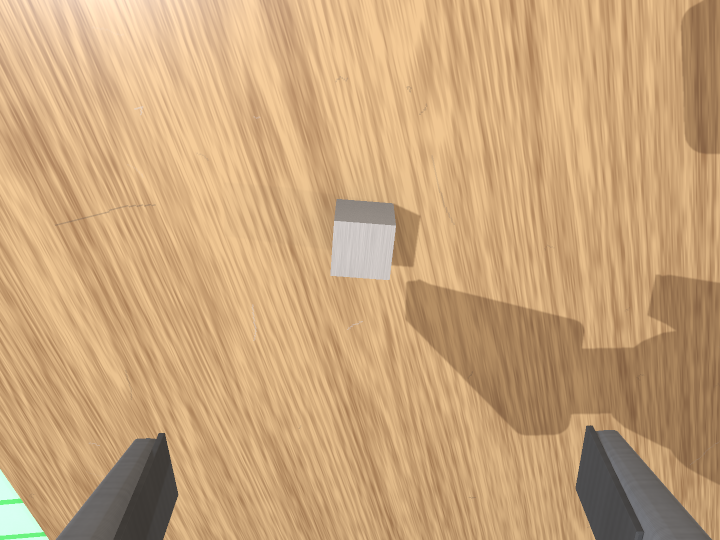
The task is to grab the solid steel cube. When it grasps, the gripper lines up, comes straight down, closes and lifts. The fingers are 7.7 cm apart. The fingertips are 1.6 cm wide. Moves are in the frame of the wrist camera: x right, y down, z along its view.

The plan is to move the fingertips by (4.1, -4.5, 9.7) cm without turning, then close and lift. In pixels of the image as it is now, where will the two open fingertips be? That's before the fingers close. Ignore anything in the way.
(376, 246) and (600, 241)

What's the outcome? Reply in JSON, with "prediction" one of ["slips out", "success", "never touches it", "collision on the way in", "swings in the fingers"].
{"prediction": "collision on the way in"}

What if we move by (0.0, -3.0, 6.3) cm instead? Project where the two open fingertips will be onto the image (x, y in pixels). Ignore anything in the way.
(237, 293) and (503, 287)
